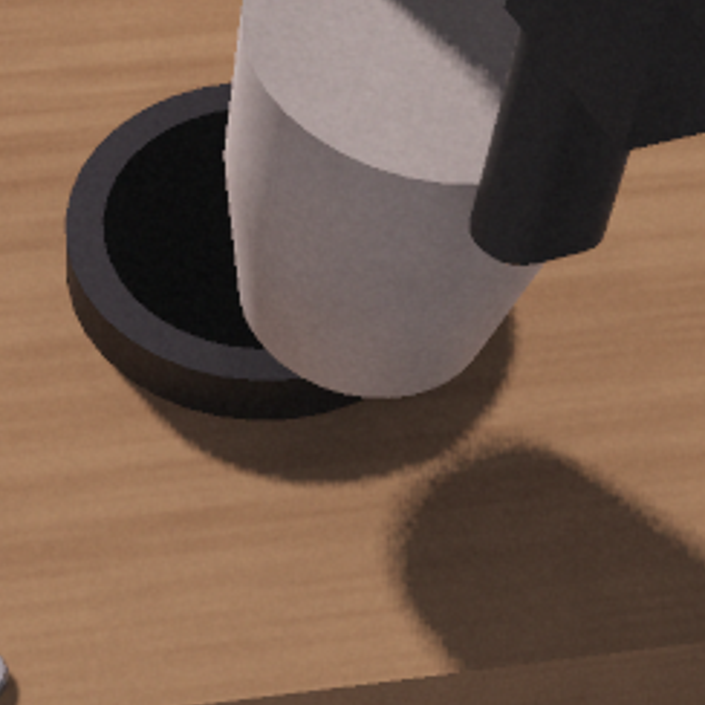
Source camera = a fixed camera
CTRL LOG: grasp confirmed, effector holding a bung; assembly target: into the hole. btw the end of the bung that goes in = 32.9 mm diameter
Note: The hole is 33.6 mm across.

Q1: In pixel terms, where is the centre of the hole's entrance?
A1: (263, 223)
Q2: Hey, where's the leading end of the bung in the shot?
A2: (364, 296)
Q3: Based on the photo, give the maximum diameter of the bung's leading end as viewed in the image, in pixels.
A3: 253 px
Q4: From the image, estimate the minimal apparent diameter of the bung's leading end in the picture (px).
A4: 192 px
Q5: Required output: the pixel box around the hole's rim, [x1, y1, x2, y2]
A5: [103, 107, 422, 349]
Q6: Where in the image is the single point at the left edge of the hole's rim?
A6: (104, 213)
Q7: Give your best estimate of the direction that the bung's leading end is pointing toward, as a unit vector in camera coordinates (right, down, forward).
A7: [-0.18, 0.67, 0.72]
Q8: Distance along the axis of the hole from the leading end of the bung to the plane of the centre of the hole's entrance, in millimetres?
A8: 8.8 mm
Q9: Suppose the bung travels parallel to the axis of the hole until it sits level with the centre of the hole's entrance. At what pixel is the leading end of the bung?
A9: (359, 351)
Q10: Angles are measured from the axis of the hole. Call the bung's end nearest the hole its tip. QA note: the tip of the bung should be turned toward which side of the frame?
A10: Right
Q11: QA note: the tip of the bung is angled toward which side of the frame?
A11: Left
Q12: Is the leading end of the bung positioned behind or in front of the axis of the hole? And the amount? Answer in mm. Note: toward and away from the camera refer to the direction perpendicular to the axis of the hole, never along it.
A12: In front, 16.2 mm
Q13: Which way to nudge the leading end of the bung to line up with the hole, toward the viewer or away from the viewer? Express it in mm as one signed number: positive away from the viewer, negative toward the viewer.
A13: 16.2
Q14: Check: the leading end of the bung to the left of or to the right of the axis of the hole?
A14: Right
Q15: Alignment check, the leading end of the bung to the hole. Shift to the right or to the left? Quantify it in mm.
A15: Left, 10.8 mm
